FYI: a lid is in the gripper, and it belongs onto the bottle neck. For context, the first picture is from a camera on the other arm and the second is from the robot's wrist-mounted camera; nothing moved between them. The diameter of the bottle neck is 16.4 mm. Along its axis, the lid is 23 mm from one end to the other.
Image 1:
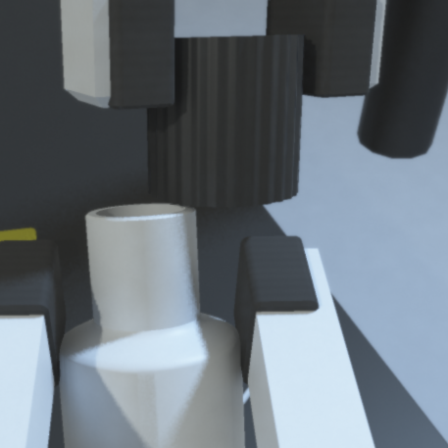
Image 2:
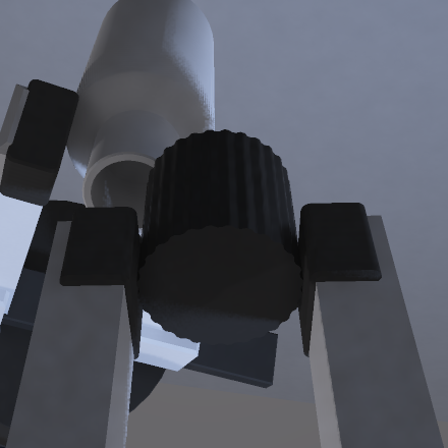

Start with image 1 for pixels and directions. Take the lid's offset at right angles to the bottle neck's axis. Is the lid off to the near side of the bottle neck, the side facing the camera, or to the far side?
far
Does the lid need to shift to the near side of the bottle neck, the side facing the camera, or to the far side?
near
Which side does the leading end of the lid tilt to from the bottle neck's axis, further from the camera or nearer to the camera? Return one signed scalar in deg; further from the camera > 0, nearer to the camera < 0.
6
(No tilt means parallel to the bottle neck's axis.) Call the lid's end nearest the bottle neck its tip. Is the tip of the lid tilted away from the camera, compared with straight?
Yes
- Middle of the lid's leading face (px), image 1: (222, 191)
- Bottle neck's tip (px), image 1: (140, 210)
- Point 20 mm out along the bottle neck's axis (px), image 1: (132, 71)
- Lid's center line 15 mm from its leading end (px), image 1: (223, 93)
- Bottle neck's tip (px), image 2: (130, 195)
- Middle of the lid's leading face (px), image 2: (218, 189)
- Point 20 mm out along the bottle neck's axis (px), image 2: (118, 267)
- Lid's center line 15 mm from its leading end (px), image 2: (219, 250)
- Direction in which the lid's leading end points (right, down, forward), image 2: [0.01, -0.64, 0.77]
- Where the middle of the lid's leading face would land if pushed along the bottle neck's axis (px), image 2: (218, 185)
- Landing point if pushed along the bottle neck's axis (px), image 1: (222, 199)
